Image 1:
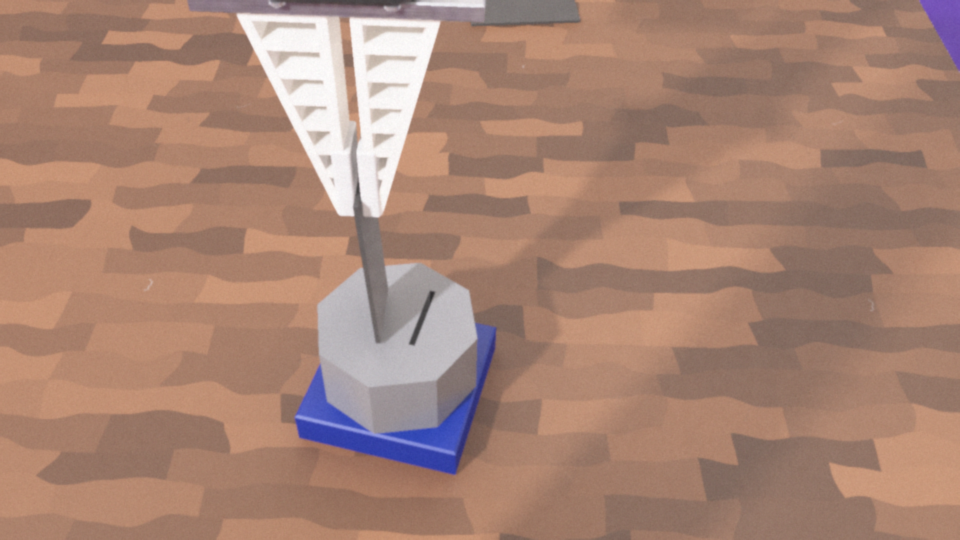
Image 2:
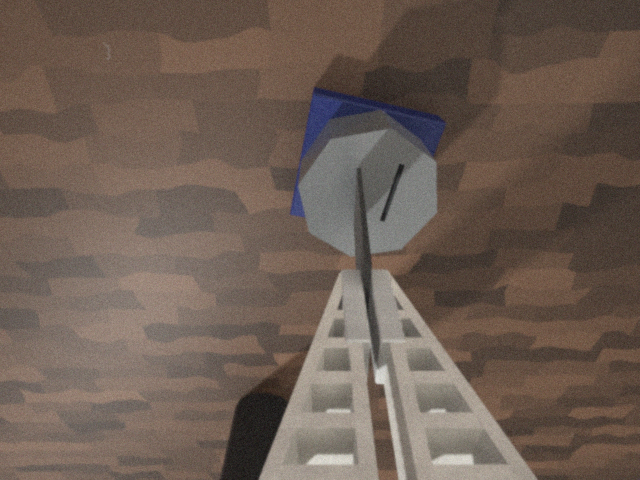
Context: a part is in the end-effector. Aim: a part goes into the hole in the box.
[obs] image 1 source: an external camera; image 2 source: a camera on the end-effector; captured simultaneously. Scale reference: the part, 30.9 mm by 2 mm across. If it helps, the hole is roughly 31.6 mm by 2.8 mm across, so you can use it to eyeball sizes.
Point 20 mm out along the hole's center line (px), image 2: x=398, y=213
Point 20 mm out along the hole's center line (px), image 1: x=421, y=286
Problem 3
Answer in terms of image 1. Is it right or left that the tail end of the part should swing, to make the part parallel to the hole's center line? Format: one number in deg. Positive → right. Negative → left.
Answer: 2.5
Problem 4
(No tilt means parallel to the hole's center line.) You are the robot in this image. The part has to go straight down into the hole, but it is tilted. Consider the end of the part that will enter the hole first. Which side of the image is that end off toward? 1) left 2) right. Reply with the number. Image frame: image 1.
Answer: 2
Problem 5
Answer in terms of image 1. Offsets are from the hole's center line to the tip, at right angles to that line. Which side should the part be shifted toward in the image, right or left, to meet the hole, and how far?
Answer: Right, 17 mm
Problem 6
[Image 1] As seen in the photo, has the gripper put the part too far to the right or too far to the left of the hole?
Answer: It has put it too far to the left.
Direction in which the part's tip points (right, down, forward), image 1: [0.03, 0.69, 0.72]
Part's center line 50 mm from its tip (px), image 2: x=361, y=255
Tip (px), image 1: x=382, y=315
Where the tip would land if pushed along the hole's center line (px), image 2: x=356, y=196
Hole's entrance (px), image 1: x=422, y=317
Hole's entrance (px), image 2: x=391, y=194
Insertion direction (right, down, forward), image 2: [0.00, -0.54, 0.84]
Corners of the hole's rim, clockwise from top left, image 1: x=429, y=290, x=435, y=291, x=414, y=345, x=408, y=344
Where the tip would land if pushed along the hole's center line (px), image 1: x=382, y=317
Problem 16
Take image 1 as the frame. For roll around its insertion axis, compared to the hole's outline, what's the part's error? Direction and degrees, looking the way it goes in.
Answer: Counterclockwise 12.2°
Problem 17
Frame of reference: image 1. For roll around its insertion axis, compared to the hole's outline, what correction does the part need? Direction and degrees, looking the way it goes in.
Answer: Clockwise 12.2°
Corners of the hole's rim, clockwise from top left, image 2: x=399, y=163, x=404, y=164, x=384, y=221, x=379, y=220
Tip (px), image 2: x=357, y=197
